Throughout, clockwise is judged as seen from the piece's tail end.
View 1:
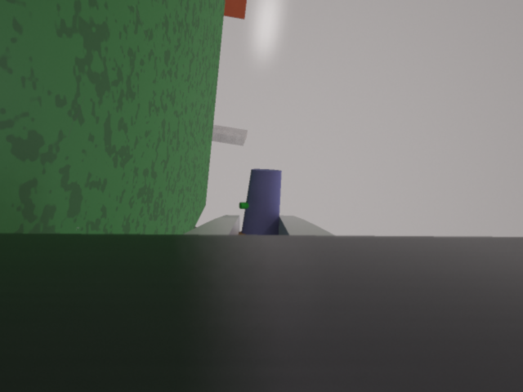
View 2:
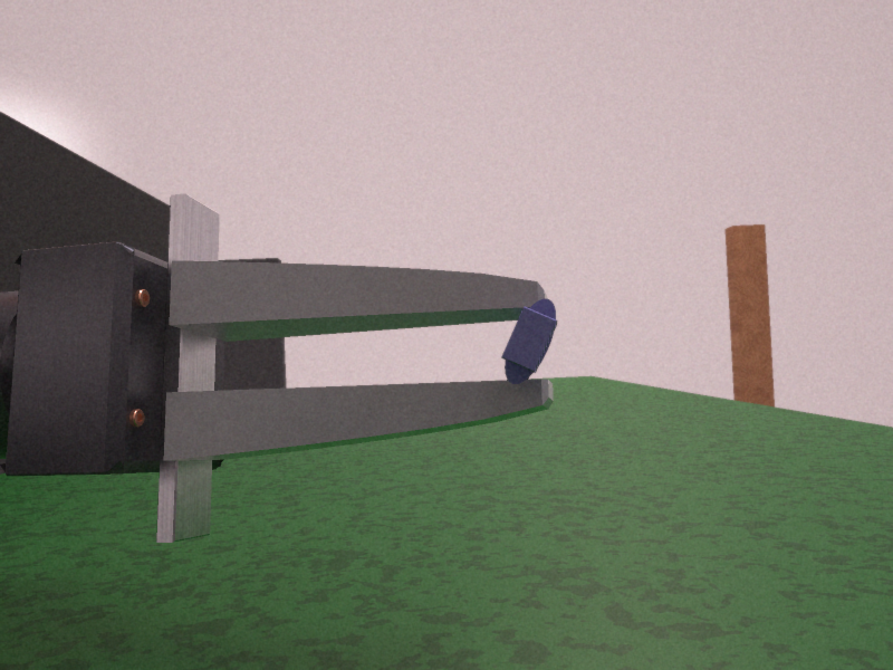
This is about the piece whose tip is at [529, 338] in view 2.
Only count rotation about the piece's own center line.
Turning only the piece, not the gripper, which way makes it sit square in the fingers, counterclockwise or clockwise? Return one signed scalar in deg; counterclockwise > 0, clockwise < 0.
-26
